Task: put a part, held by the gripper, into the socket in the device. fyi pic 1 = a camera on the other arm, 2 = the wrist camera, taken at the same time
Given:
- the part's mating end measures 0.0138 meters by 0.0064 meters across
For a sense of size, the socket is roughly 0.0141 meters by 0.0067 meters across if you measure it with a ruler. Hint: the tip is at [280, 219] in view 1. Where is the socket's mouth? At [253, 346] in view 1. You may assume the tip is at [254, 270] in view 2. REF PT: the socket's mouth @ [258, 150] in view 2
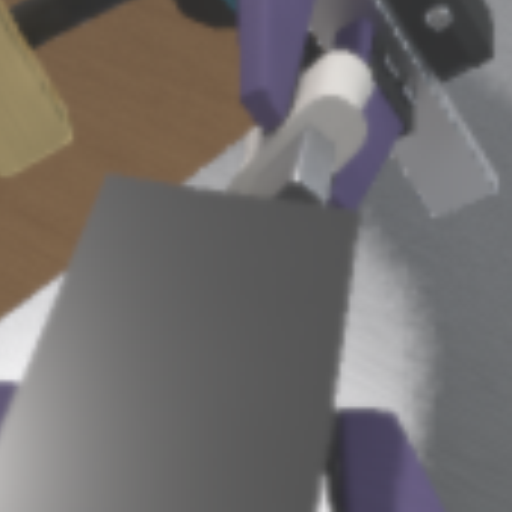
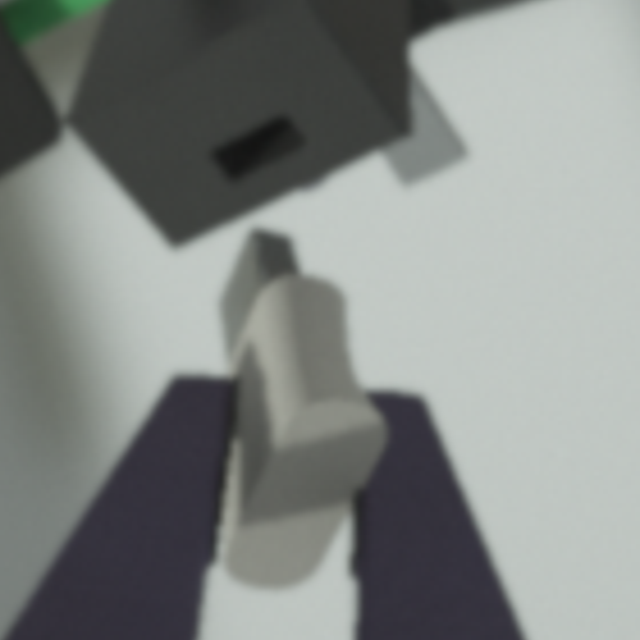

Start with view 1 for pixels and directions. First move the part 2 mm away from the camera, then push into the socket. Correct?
No. That move goes the wrong way. Tilt the part's rear end 13 degrees toward the camera, pivoting on its tip. Roll it 36 degrees clockwise, as seen from its rear end. Move the part 2 mm toward the camera. Then guide it straight in.
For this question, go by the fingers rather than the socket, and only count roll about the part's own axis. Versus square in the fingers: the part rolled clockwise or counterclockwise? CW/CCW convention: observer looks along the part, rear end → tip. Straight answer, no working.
clockwise
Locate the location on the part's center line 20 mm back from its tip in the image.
[293, 169]
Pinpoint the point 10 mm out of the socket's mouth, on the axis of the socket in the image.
[264, 295]
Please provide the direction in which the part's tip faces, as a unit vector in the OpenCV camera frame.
[-0.14, 0.18, -0.97]
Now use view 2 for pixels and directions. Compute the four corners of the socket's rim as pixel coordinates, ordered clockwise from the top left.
[207, 153], [285, 114], [309, 146], [232, 184]
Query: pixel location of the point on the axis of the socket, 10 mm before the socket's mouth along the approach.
[253, 189]
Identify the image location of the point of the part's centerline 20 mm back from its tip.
[272, 359]
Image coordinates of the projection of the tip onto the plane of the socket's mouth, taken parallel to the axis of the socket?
[271, 142]
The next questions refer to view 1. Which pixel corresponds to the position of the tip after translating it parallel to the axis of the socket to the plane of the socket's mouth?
[250, 360]
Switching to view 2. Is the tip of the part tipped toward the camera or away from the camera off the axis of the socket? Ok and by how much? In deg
8 degrees away
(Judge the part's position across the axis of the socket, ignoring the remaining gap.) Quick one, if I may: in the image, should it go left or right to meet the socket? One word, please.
left
